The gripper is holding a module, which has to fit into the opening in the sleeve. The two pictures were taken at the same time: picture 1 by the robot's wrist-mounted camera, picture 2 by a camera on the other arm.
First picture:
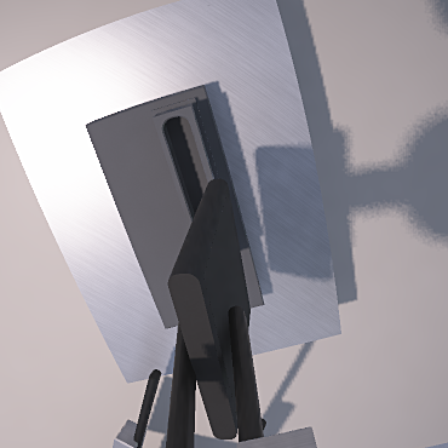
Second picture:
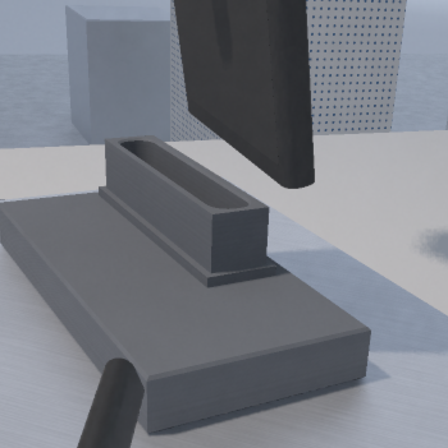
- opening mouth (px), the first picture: [197, 194]
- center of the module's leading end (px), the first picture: [230, 253]
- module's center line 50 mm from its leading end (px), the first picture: [216, 325]
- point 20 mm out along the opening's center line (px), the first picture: [197, 208]
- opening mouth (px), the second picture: [178, 169]
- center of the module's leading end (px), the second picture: [245, 142]
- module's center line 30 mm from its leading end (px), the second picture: [234, 25]
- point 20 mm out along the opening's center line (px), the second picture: [179, 99]
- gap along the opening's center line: 14 mm
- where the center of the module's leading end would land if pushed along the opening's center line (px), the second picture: [243, 192]
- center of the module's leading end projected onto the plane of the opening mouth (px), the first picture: [229, 240]

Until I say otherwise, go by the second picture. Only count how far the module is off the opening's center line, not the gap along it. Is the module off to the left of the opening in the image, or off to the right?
It's off to the right.

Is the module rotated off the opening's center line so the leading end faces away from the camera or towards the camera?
away

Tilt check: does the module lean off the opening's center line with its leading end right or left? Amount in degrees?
right, 8°

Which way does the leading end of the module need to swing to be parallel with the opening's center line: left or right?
left

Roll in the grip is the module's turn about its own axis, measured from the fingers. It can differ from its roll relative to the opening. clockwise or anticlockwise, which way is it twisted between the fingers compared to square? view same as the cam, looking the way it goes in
clockwise

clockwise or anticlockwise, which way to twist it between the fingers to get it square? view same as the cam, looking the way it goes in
anticlockwise

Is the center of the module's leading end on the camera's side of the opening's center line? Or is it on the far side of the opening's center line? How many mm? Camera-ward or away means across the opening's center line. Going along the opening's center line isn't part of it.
camera's side, 19 mm

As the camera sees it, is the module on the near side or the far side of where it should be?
the near side

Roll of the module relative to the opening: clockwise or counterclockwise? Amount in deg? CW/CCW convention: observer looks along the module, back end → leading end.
clockwise, 5°

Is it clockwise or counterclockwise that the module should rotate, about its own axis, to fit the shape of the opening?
counterclockwise

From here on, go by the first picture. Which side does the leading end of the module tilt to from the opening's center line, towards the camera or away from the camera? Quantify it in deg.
towards, 4°

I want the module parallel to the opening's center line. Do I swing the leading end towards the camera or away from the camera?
away
